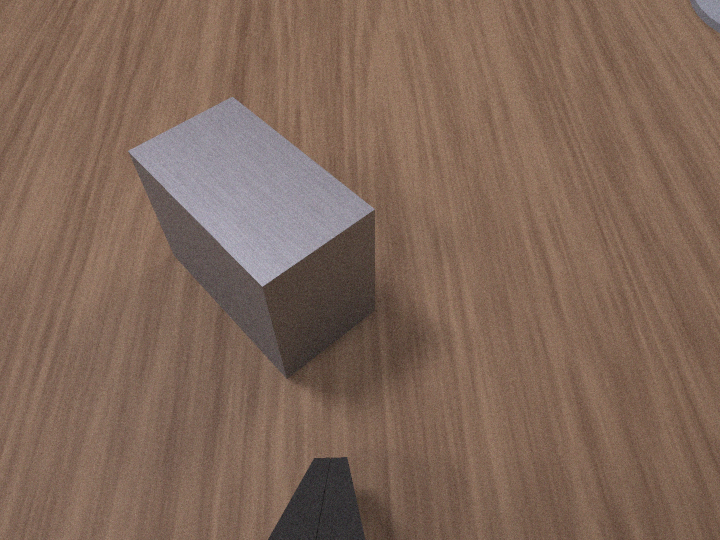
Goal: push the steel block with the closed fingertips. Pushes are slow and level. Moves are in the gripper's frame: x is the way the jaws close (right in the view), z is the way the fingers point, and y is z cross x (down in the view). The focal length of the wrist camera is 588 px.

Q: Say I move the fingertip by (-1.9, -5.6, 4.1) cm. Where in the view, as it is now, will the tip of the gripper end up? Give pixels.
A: (278, 284)

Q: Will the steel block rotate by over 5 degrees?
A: No

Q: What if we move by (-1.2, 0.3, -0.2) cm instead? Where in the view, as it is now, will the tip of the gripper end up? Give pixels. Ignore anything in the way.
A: (288, 498)

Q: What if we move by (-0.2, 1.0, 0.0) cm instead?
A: (325, 521)
